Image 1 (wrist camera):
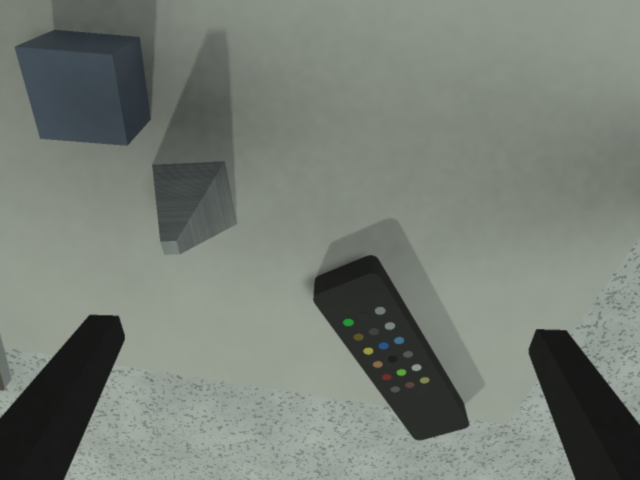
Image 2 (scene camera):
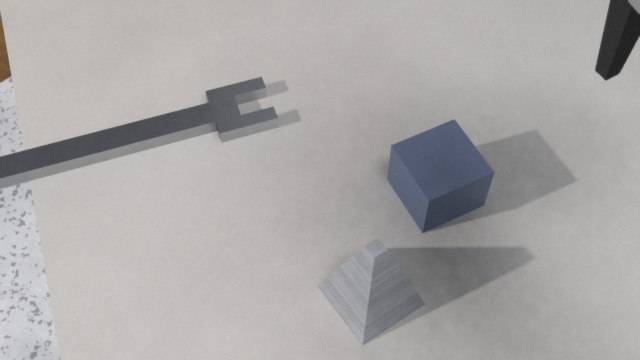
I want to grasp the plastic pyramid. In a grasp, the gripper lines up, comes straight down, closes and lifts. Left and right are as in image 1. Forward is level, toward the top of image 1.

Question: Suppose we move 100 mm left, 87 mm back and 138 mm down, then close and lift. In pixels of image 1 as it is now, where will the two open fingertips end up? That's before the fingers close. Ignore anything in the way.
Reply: [73, 257] and [228, 262]

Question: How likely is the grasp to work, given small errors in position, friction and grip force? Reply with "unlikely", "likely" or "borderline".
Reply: unlikely
